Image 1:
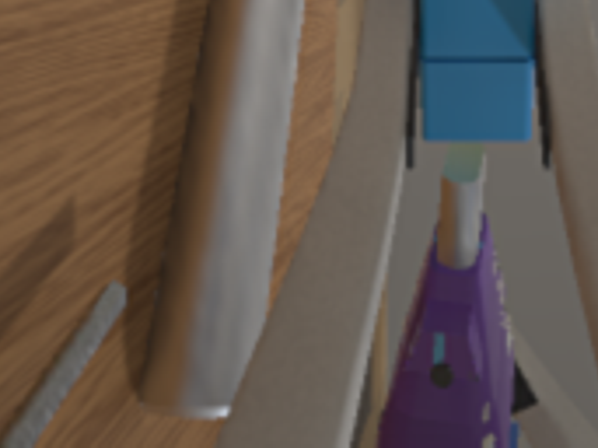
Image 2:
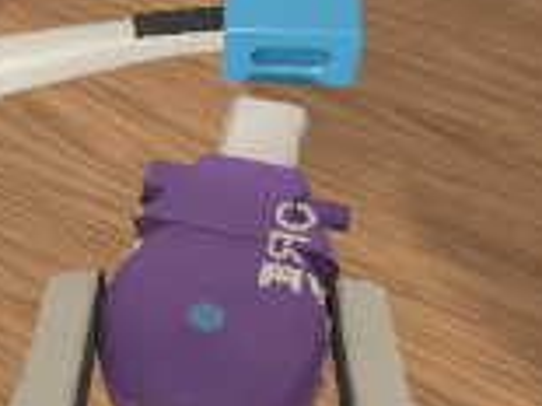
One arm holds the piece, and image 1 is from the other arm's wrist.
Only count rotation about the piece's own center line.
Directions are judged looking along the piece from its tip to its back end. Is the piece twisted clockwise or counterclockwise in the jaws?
Clockwise
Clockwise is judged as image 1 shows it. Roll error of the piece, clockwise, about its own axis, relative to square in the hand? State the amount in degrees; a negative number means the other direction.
7
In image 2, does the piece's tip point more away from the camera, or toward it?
Away
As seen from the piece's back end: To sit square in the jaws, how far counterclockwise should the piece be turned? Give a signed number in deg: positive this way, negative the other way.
-7
